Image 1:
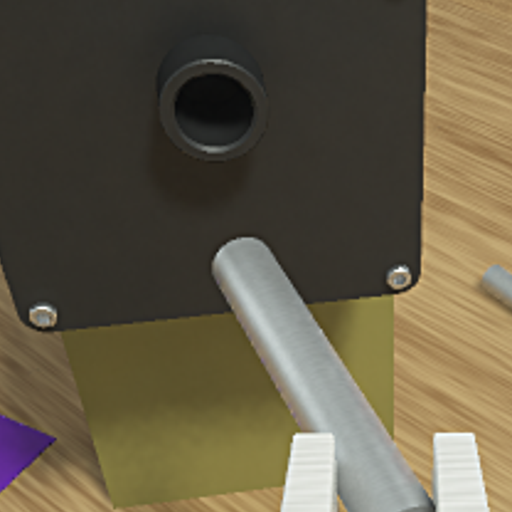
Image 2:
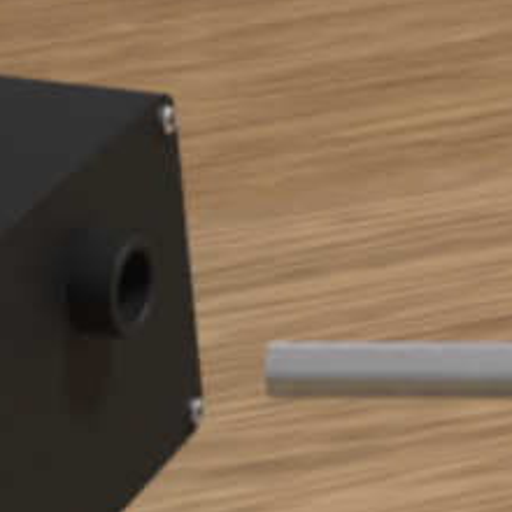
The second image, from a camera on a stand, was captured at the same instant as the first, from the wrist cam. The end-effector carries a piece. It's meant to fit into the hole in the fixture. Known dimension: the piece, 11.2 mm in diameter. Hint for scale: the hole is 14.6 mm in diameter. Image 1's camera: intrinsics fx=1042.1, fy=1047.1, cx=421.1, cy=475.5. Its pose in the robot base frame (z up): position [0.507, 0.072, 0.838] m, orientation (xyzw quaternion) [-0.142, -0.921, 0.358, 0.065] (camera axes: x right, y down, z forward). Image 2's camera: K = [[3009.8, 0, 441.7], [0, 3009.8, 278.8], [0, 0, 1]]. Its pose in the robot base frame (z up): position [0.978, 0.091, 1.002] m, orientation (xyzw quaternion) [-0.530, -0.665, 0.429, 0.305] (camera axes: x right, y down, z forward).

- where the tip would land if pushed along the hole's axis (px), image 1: [230, 183]
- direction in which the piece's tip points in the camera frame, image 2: [-0.99, 0.00, 0.13]
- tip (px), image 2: [270, 370]
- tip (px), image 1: [242, 264]
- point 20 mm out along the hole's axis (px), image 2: [228, 300]
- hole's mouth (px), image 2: [136, 287]
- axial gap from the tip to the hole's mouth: 27.1 mm
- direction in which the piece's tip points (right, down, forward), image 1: [-0.43, -0.66, 0.61]
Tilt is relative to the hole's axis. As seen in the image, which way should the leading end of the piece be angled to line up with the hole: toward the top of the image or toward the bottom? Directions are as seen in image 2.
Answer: top
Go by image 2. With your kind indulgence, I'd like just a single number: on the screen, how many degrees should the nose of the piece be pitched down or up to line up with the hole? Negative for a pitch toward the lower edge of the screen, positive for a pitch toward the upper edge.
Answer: +8°
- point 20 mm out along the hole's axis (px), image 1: [222, 170]
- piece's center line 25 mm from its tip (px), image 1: [291, 345]
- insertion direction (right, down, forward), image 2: [-0.93, -0.12, 0.34]
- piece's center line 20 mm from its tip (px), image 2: [371, 370]
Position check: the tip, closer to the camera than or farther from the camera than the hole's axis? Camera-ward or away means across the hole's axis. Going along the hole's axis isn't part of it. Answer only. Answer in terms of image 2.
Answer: farther
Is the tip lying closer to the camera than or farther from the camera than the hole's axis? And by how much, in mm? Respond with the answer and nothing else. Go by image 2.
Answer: 8.7 mm farther
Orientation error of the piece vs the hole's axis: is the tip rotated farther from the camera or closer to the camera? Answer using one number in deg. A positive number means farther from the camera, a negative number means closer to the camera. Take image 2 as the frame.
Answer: -12
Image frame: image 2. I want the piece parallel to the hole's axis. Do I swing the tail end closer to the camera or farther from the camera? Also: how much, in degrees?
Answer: 12° closer
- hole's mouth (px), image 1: [214, 113]
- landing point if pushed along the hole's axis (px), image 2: [146, 351]
